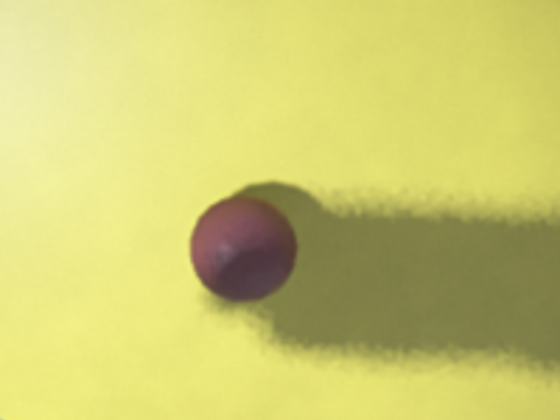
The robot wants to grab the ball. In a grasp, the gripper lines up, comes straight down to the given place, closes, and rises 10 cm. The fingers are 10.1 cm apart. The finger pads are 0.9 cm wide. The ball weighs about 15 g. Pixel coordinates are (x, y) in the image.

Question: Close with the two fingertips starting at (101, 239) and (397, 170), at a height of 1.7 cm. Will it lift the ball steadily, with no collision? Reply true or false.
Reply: false
